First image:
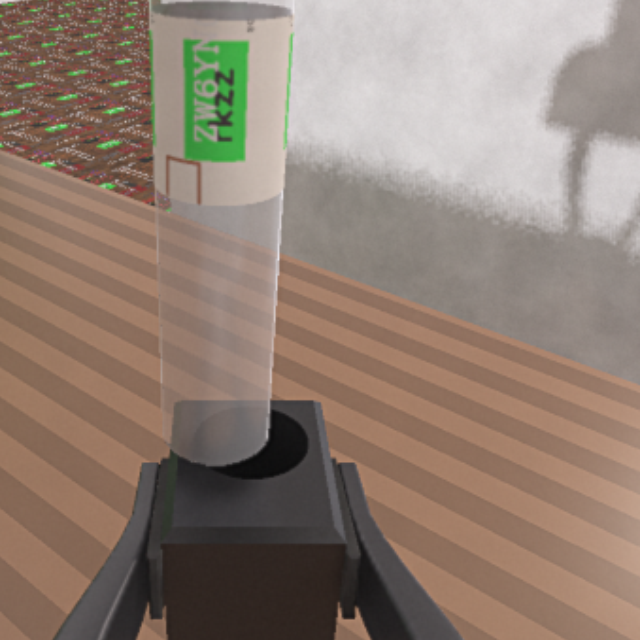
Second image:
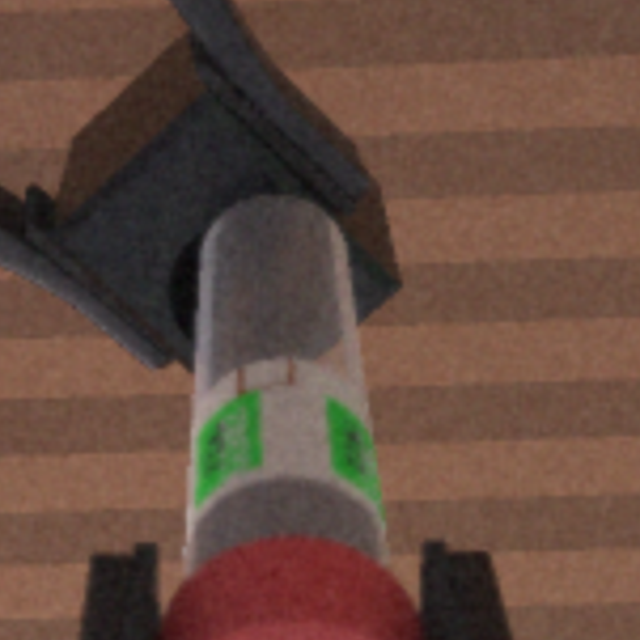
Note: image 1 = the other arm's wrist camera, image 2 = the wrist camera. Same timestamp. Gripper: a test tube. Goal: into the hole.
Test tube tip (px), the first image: (215, 434)
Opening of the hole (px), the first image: (250, 440)
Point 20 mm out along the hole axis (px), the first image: (253, 347)
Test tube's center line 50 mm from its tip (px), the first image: (219, 156)
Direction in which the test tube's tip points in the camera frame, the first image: [-0.02, 0.85, 0.53]
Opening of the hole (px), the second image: (248, 292)
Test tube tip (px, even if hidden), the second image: (273, 259)
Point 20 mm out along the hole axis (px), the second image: (249, 358)
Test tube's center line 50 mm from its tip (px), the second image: (282, 458)
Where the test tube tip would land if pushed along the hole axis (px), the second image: (273, 250)
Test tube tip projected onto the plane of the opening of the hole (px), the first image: (215, 447)

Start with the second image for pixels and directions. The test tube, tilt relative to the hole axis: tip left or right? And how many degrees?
Right, 0.3°

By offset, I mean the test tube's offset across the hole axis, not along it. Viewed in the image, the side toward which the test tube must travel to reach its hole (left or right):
Left

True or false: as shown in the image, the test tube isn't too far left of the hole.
True

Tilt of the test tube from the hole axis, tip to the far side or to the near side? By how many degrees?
Near side, 1.4°

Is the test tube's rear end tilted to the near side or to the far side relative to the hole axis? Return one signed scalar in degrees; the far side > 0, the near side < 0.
+1.4

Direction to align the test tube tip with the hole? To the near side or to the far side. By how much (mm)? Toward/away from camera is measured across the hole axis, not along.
Far side, 5.8 mm

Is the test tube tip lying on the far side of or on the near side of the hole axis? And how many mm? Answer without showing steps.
Near side, 5.8 mm

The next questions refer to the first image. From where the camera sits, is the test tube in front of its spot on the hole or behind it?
in front

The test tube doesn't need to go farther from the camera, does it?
Yes, it does.
